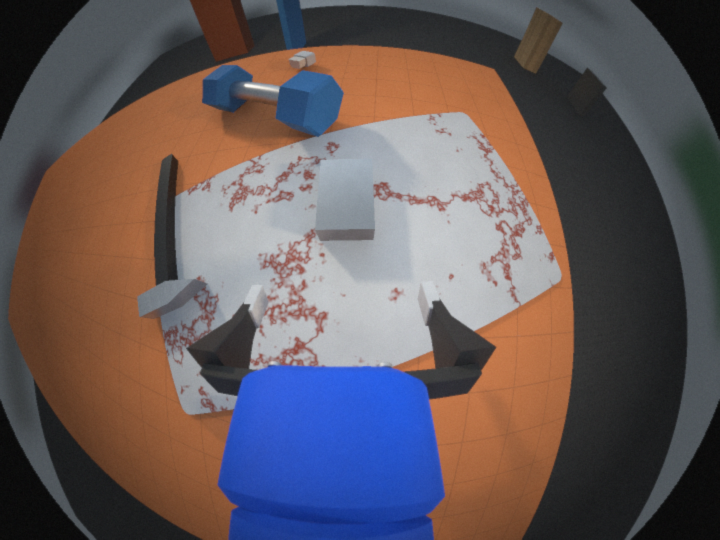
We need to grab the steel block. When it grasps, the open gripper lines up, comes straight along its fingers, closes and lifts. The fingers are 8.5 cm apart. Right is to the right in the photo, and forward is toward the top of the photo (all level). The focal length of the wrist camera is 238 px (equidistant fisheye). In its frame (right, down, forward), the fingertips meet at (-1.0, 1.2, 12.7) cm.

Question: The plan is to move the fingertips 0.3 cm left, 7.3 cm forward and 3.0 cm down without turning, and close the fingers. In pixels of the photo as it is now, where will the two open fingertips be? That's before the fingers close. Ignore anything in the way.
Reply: (288, 205) and (398, 201)

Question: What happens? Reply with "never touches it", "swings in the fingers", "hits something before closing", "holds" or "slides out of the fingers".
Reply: holds

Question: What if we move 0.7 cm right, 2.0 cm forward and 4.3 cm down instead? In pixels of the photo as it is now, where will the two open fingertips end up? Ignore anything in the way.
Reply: (298, 276) and (412, 273)

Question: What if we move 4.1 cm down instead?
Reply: (287, 302) and (405, 300)

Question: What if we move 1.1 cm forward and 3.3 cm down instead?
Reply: (284, 286) and (406, 283)
